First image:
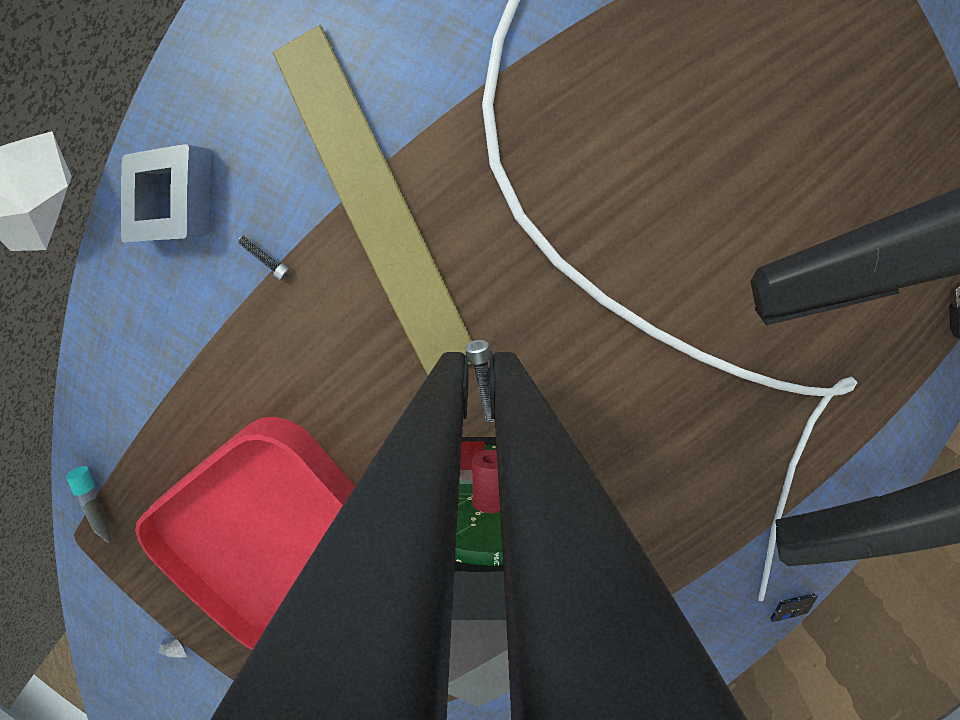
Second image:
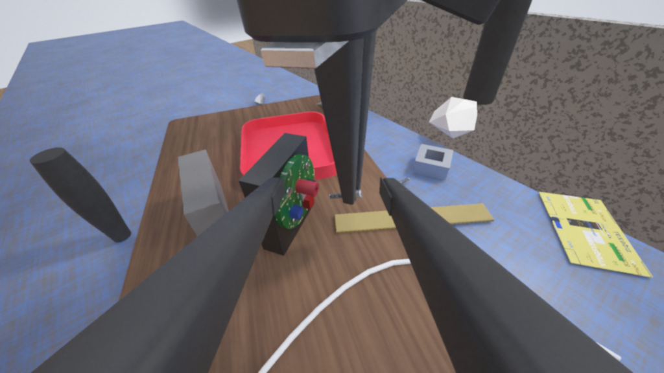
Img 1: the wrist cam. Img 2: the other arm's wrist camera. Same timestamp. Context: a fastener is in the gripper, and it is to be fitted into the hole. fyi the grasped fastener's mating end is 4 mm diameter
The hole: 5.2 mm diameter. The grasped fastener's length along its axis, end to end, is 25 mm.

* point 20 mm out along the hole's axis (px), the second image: [340, 195]
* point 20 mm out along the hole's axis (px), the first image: [492, 396]
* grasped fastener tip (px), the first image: [492, 417]
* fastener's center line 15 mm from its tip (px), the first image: [483, 376]
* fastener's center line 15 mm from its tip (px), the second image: [348, 194]
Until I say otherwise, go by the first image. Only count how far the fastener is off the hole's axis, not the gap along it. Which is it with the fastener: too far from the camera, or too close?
Too far from the camera, 4 mm.
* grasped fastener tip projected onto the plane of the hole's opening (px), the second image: [316, 193]
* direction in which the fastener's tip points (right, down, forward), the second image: [-0.94, 0.10, 0.32]
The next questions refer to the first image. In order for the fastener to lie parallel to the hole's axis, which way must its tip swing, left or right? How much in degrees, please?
9.6 degrees left
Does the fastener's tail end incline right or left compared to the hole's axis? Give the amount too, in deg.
9.6 degrees left
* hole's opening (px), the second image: [316, 189]
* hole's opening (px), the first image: [491, 459]
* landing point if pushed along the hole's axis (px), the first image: [491, 452]
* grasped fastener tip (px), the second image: [330, 196]
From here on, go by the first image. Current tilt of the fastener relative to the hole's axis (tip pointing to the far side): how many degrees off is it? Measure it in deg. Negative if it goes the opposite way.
15.3
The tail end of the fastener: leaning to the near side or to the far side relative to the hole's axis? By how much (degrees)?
15.3 degrees to the near side
